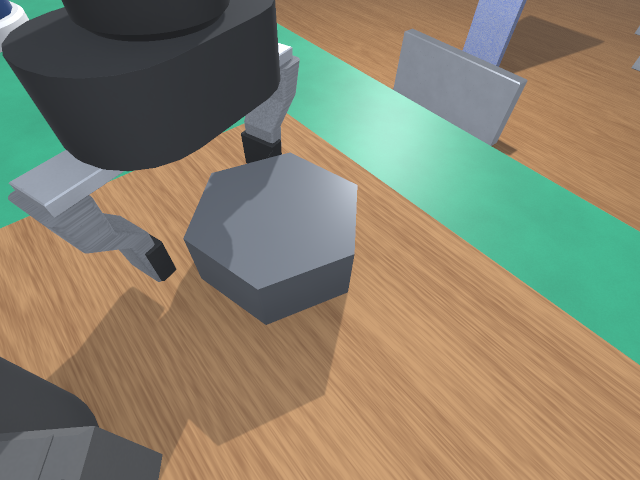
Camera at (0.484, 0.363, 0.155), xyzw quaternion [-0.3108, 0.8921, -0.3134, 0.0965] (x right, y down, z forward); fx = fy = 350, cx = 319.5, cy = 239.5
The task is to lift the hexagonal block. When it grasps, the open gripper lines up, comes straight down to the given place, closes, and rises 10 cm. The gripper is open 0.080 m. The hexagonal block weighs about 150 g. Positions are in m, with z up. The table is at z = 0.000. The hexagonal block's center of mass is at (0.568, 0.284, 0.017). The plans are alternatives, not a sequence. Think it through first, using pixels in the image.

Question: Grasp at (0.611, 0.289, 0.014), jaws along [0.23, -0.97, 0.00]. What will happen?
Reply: Open fingertips: (167, 256) and (253, 161)
Their height above the table: 0.014 m
Way in: clear.
The fingers overlap it by 0.019 m from their tips.
They meet a corner or a slope.
That's too steep for friction to hold.
Answer: It slips out as the fingers close.

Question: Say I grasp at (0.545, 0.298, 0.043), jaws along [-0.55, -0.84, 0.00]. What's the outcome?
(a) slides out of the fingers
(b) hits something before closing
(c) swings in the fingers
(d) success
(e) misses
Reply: Open fingertips: (193, 264) and (382, 216)
Their height above the table: 0.043 m
Way in: clear.
Between the pads: nothing. They close 0.010 m short of it.
Answer: e
